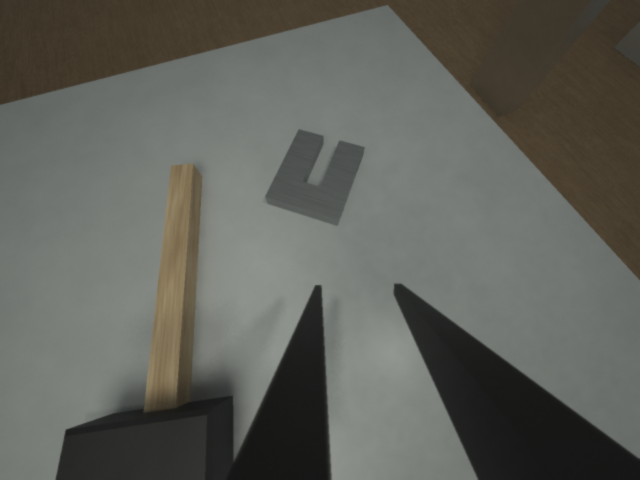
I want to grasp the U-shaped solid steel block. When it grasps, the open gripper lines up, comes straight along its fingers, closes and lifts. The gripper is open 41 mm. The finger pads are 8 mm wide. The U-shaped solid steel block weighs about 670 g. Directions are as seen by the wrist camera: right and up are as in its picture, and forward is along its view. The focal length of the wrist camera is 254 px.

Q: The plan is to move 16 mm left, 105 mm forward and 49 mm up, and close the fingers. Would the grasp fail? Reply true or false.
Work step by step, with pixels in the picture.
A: Open fingertips: [304, 218] and [346, 218]
Their height above the table: 9 mm
Way in: clear.
The fingers overlap it by 6 mm from their tips.
They meet a corner or a slope.
That's too steep for friction to hold.
Answer: true

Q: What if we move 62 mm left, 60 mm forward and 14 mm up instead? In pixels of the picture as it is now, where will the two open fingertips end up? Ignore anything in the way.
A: [243, 257] and [294, 256]

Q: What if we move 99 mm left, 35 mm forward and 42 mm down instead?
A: [181, 339] and [239, 338]
